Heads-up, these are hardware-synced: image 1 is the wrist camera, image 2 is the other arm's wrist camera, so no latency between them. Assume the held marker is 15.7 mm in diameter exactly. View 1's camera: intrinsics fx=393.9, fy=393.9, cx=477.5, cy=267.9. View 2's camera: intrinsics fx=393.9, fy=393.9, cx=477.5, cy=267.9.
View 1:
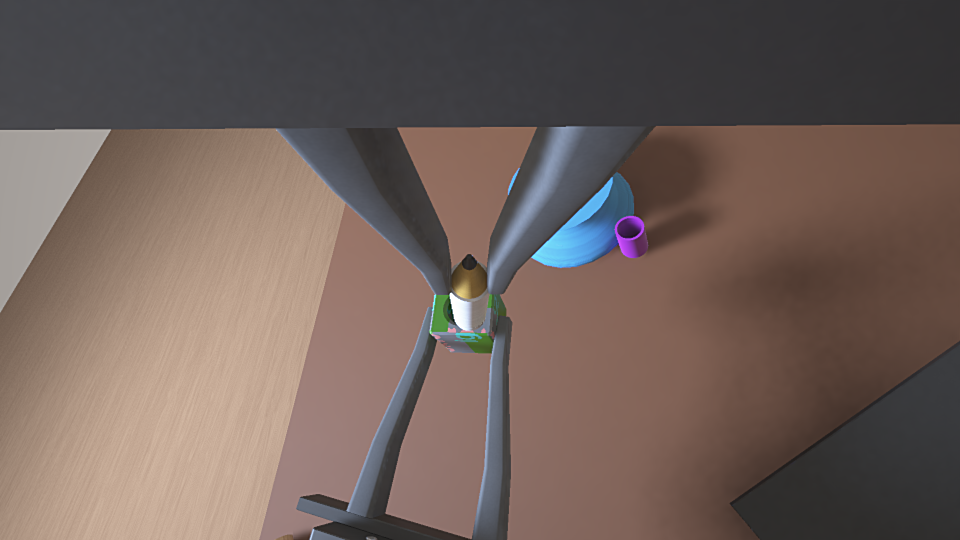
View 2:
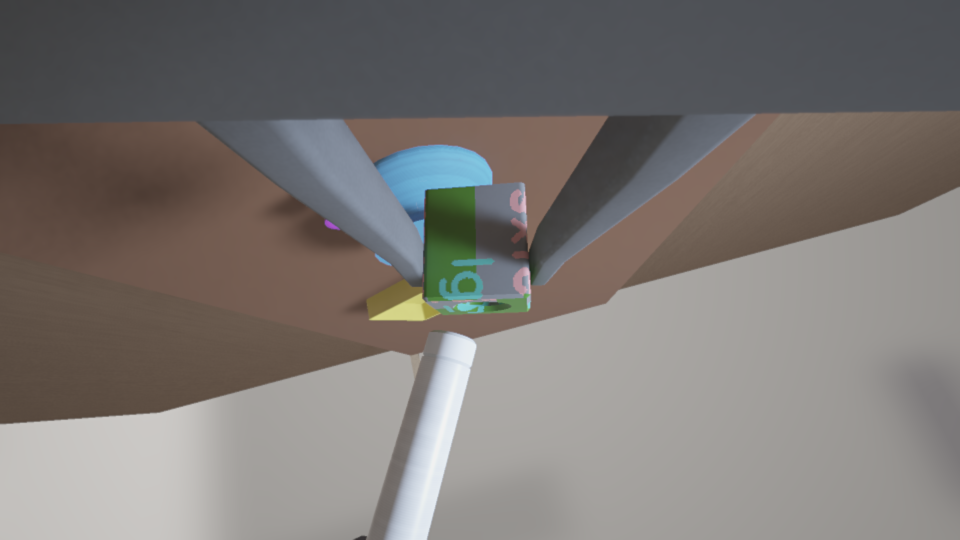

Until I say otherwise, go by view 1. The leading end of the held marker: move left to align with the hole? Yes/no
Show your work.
Leading end at [470, 315], hole at [460, 307]
Gap along the axis ≈ 10.6 mm
Pushed straight in, it lands at [474, 322]
Its miss has a component of 14.3 px right
Scale that way ≈ 1.82 px/mm
Offset = 14.3 / 1.82 = 7.9 mm
So: Yes
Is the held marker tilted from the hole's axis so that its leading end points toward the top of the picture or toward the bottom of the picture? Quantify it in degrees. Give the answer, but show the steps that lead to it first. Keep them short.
Leading end at [470, 315]
50 mm back along its center line: [469, 288]
If it were straight, that would be at [438, 272]
The difference has a component of 16.8 px toward the bottom of the picture
At about 2.33 px/mm, that's 16.8 / 2.33 = 7.2 mm
Its tail end leans asin(7.2 / 50) = 8° that way, so its leading end points toward the top of the picture
So: 8° up
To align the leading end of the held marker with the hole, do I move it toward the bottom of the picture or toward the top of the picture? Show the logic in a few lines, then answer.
Leading end at [470, 315], hole at [460, 307]
Gap along the axis ≈ 10.6 mm
Pushed straight in, it lands at [474, 322]
Its miss has a component of 15.7 px toward the bottom of the picture
Scale that way ≈ 1.77 px/mm
Offset = 15.7 / 1.77 = 8.9 mm
So: Up
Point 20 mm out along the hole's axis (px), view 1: [450, 293]
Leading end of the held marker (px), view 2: [453, 336]
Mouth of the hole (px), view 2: [482, 307]
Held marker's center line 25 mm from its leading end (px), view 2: [430, 417]
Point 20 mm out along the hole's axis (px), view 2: [483, 366]
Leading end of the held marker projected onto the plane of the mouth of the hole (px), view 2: [453, 303]
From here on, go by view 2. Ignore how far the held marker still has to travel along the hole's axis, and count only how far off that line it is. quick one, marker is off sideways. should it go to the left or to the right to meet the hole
to the right
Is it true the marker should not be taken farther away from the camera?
No
